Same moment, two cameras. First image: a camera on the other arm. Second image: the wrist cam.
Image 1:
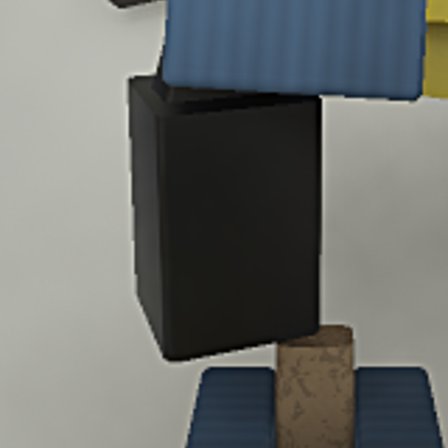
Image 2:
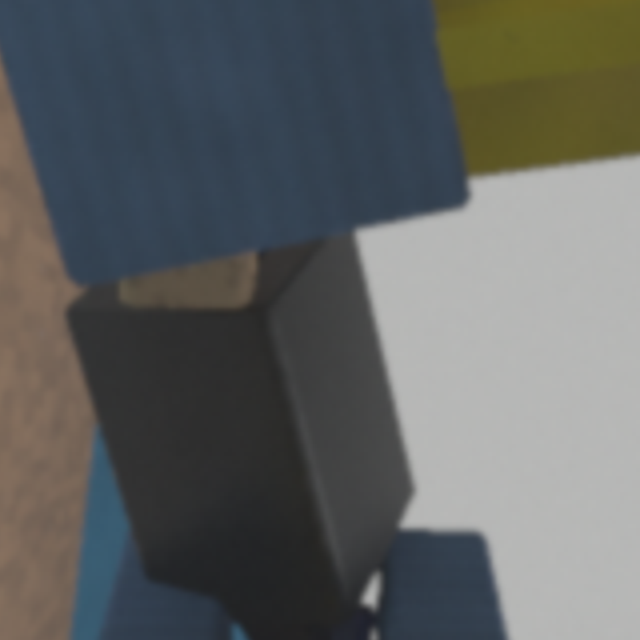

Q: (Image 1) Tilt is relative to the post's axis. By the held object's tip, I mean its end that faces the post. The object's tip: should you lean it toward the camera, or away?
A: toward
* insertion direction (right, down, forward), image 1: [0.00, 1.00, -0.04]
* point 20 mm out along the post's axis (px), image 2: (191, 559)
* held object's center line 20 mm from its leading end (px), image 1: (221, 123)
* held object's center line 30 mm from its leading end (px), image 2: (308, 617)
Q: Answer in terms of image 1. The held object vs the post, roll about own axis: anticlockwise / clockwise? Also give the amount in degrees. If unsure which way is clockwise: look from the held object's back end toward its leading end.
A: anticlockwise, 22°
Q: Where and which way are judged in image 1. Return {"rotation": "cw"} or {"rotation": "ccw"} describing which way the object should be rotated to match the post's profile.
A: {"rotation": "cw"}
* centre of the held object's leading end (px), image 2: (210, 255)
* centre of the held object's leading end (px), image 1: (224, 312)
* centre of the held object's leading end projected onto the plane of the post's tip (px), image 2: (210, 222)
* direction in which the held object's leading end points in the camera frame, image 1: [0.00, 0.98, 0.20]
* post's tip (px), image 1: (314, 335)
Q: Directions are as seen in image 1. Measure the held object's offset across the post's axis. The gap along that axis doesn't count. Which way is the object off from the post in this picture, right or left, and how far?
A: Left, 9.2 mm
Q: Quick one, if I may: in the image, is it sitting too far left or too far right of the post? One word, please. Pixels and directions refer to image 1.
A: left
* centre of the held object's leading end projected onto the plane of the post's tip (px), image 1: (224, 336)
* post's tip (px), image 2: (190, 278)
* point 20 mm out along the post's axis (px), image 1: (314, 139)
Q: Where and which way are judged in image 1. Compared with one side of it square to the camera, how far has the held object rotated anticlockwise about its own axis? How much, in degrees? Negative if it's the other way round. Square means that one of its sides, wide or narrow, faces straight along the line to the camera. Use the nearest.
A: 15
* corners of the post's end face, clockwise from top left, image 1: (277, 325), (351, 325), (354, 346), (274, 346)
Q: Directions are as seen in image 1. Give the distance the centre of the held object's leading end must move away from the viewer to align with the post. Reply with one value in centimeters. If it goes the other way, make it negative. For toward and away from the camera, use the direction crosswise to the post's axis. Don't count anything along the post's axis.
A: 0.00
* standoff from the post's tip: 0.24 cm
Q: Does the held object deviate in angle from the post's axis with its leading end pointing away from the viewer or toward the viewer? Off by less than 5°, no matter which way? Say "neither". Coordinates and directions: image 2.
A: neither
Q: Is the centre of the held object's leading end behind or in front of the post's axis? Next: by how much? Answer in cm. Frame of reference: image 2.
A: behind, 0.91 cm
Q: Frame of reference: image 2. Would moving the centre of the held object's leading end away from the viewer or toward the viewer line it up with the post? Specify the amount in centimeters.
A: toward, 0.91 cm
